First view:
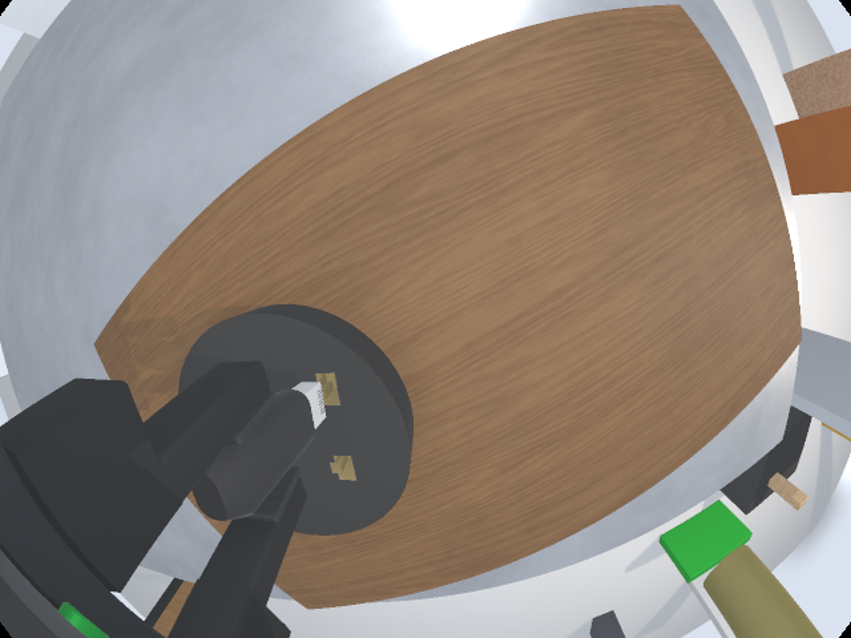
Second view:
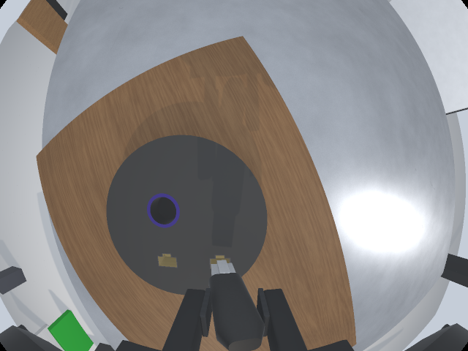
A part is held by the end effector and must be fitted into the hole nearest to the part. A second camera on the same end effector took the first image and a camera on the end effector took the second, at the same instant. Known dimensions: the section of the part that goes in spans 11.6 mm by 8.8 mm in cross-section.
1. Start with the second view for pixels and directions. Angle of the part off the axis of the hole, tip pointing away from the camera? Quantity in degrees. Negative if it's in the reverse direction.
+1

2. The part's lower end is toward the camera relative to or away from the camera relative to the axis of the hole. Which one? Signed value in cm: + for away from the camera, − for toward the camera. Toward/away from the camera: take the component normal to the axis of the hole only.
-0.17

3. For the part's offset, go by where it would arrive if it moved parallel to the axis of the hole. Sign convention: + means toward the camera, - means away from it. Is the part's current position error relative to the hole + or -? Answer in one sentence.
The error is +.

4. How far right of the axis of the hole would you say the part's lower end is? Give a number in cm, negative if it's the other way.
+0.07

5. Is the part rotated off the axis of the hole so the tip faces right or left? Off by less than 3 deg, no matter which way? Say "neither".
left

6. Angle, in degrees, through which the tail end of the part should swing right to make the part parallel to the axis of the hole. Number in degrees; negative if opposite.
-6

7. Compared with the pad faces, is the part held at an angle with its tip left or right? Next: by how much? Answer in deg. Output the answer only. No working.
left, 11 deg
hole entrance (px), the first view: [327, 389]
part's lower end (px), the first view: [313, 399]
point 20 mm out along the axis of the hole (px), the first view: [307, 416]
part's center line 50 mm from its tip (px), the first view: [223, 482]
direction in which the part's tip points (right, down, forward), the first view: [0.04, -0.09, 1.00]
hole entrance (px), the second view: [220, 263]
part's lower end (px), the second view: [221, 268]
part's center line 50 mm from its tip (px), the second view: [241, 334]
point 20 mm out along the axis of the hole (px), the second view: [220, 280]
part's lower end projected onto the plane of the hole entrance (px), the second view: [221, 261]
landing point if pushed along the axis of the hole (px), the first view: [323, 387]

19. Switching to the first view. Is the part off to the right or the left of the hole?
It's off to the left.
